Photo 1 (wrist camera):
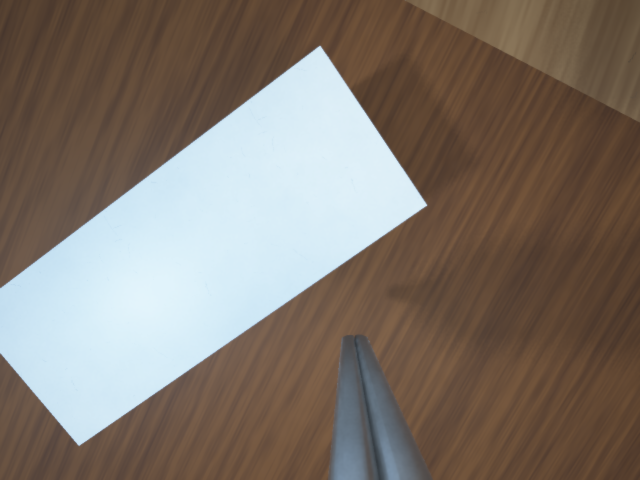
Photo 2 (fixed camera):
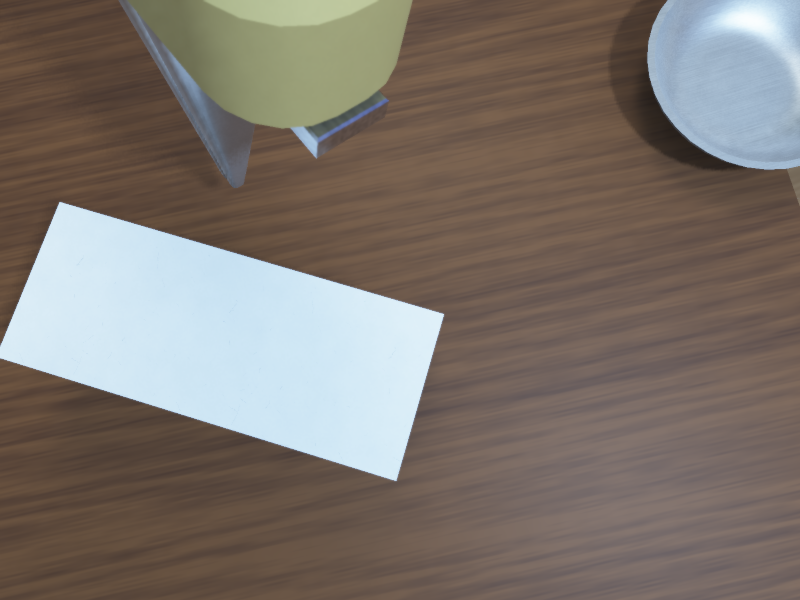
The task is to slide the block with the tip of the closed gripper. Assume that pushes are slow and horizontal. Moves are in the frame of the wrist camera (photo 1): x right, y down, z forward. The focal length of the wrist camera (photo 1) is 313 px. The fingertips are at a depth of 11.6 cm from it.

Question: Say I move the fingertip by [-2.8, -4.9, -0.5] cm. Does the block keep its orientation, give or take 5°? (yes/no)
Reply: no

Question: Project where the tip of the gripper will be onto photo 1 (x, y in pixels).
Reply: [277, 204]

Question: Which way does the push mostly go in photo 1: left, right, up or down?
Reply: up

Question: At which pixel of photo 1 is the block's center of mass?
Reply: [220, 248]

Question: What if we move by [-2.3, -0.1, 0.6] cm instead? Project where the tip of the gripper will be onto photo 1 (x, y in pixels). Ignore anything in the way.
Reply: [292, 331]

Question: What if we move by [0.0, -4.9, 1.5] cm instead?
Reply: [350, 210]

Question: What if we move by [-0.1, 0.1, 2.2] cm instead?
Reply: [346, 326]

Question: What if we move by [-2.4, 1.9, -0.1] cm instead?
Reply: [288, 391]
